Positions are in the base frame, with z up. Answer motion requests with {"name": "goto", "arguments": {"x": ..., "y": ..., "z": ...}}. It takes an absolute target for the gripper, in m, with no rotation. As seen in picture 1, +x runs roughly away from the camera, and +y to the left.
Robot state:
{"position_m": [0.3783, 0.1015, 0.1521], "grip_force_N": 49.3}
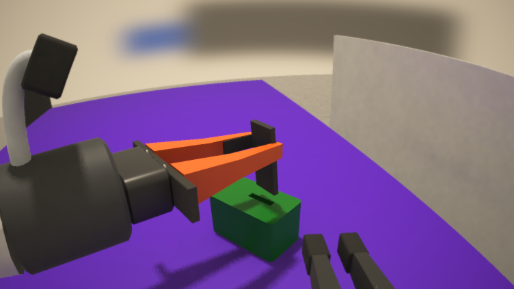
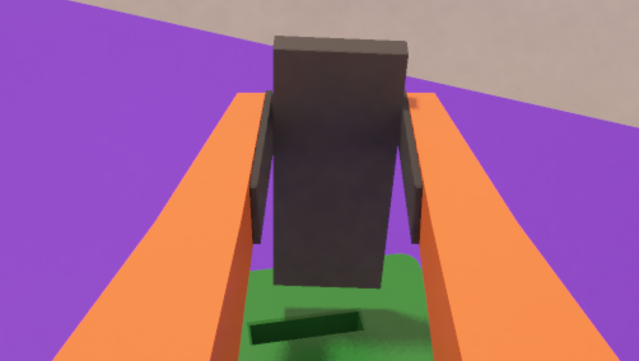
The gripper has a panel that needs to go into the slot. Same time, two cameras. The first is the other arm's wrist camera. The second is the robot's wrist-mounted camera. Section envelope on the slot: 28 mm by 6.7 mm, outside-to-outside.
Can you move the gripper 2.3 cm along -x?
{"name": "goto", "arguments": {"x": 0.3553, "y": 0.1015, "z": 0.1521}}
